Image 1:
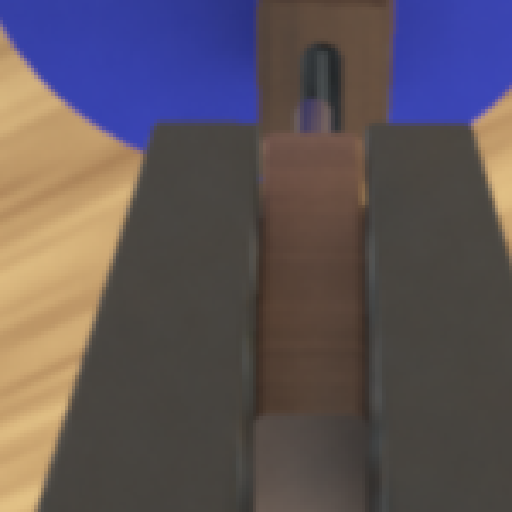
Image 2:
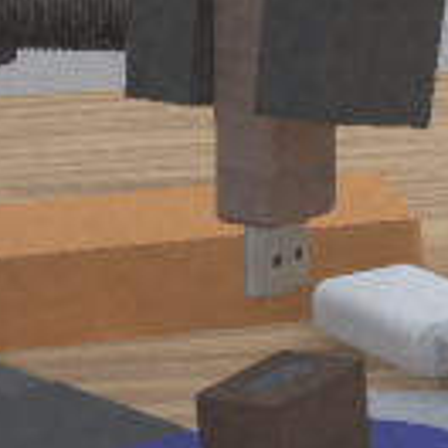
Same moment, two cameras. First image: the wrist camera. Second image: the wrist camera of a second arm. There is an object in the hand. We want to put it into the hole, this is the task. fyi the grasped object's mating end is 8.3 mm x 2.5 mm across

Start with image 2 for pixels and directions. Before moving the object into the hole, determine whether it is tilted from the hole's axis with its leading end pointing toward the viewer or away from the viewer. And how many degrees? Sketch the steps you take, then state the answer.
If it were straight, the object would be seen about 75° from end-on
It's seen about 76° from end-on
Its rear end leans 76 - 75 = 1° away from the viewer, so its leading end points toward the viewer
Answer: 1° toward

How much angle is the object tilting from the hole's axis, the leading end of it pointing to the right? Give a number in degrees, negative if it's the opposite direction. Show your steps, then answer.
Leading end at (276, 290)
10 mm back along its center line: (276, 183)
If it were straight, that would be at (266, 184)
The difference has a component of 9.5 px to the right
At about 11.01 px/mm, that's 9.5 / 11.01 = 0.9 mm
Its rear end leans asin(0.9 / 10) = 5° that way, so its leading end points to the left
Answer: -5

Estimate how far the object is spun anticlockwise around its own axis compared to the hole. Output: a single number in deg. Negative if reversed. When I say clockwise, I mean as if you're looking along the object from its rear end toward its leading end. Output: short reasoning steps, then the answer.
Across its leading end, its midline runs from (264, 288) to (287, 292)
Matched to the hole, that would run from (264, 288) to (287, 292)
So it's rolled about 0°
Answer: 0
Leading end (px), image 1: (313, 148)
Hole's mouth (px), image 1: (321, 94)
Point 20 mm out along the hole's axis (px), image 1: (303, 254)
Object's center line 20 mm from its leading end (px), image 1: (311, 306)
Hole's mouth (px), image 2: (281, 377)
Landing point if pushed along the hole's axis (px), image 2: (283, 375)
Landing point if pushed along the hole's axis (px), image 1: (320, 87)
